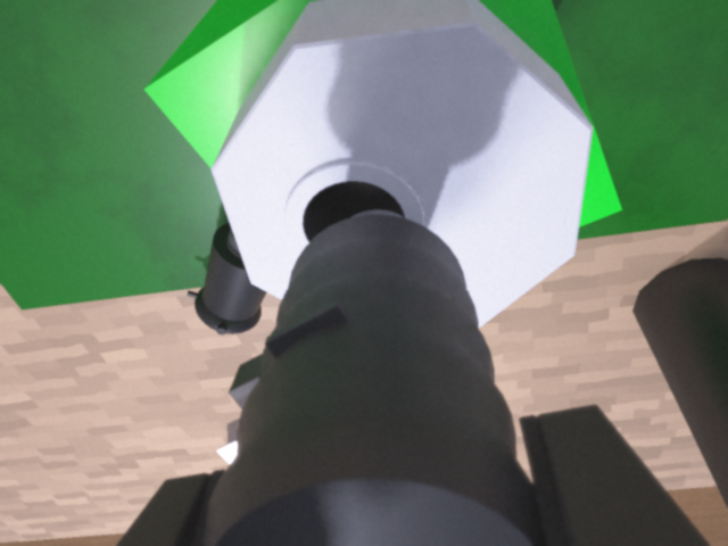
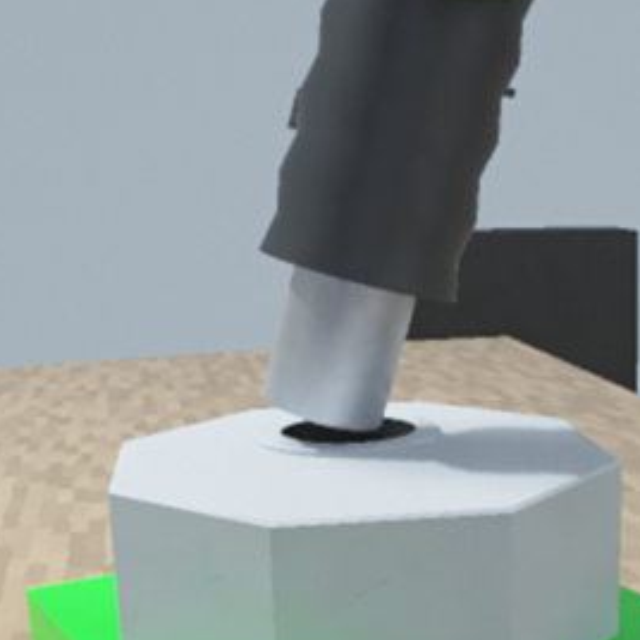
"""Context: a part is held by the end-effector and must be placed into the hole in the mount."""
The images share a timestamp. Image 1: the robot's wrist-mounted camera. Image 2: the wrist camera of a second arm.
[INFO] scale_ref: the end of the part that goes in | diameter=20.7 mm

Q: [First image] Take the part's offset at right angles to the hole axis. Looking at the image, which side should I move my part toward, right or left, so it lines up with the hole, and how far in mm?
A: Left, 5.5 mm
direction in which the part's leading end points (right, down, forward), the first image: [0.03, -0.41, 0.91]
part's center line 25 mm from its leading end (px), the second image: (359, 266)
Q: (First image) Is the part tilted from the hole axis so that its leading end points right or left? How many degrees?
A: right, 1°
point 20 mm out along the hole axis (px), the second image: (344, 312)
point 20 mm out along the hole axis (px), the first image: (350, 284)
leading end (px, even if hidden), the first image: (377, 252)
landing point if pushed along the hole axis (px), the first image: (377, 241)
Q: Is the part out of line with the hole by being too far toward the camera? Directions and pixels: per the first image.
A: No
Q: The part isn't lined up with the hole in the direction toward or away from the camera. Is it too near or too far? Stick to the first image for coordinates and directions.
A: Too far
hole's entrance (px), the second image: (348, 429)
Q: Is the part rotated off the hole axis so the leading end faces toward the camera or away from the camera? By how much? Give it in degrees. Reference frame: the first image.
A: away, 16°
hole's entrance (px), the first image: (354, 225)
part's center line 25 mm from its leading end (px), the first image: (377, 303)
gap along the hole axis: 4.2 mm
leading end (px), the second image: (321, 411)
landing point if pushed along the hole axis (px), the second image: (322, 436)
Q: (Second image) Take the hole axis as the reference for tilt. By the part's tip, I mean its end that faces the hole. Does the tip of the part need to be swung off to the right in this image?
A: Yes.
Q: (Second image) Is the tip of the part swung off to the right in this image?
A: No.
